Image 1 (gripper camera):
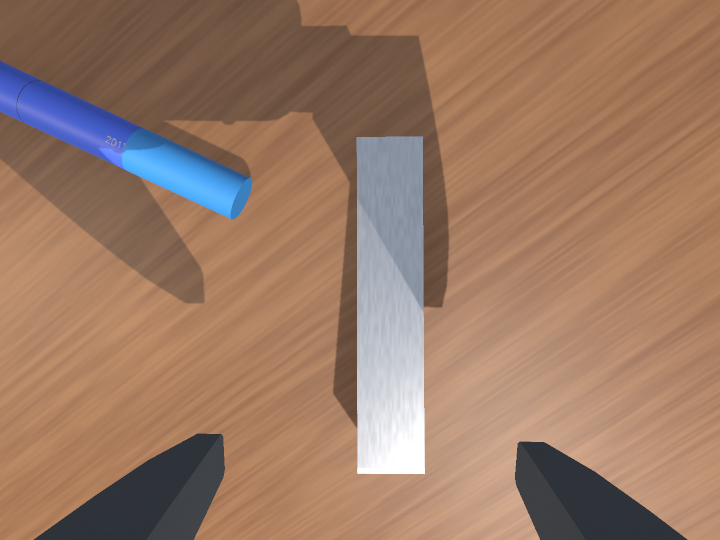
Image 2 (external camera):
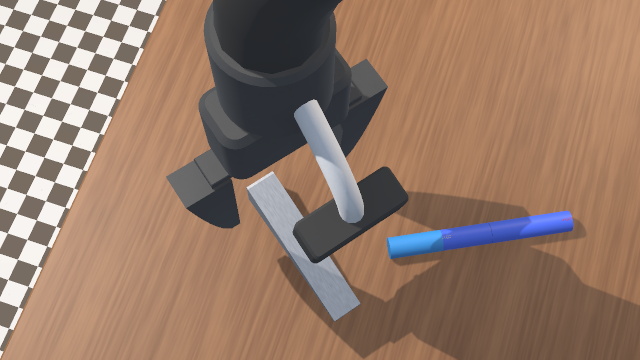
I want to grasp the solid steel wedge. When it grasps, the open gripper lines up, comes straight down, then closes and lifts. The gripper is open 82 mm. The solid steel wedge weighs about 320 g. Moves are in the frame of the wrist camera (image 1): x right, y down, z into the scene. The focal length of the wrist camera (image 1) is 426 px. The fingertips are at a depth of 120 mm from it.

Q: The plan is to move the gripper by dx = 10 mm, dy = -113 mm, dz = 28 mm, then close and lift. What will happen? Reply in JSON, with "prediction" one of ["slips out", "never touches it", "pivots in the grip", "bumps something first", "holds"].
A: {"prediction": "never touches it"}

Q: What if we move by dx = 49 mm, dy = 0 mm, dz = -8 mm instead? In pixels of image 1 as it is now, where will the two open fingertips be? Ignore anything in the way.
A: [400, 466] and [717, 474]

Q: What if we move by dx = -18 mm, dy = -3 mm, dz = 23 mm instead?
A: [191, 414] and [436, 420]

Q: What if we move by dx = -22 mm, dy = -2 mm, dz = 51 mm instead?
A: [209, 392] and [413, 397]

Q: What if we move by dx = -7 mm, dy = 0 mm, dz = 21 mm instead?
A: [222, 426] and [470, 432]
